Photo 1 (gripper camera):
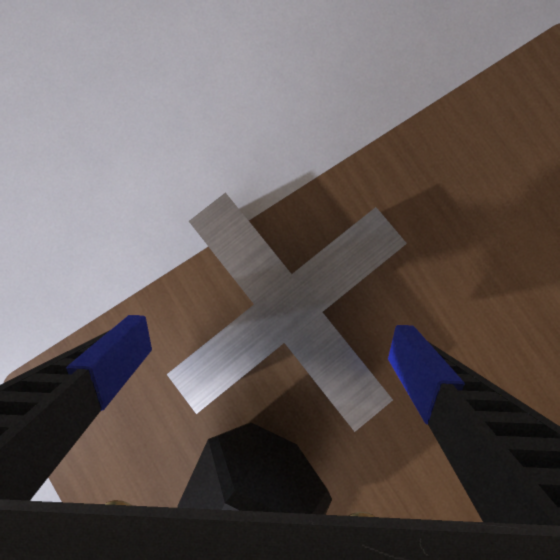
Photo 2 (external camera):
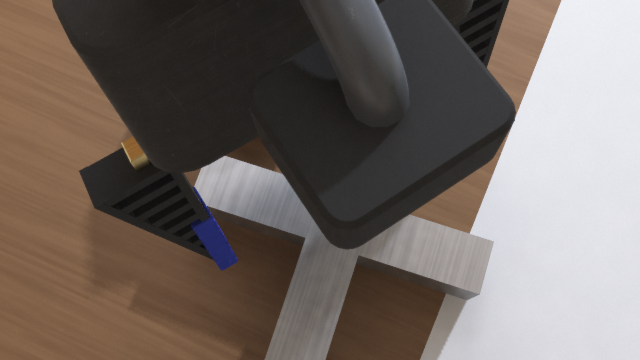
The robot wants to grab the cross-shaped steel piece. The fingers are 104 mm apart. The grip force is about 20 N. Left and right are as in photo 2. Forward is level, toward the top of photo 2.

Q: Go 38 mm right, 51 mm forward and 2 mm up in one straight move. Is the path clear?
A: Yes
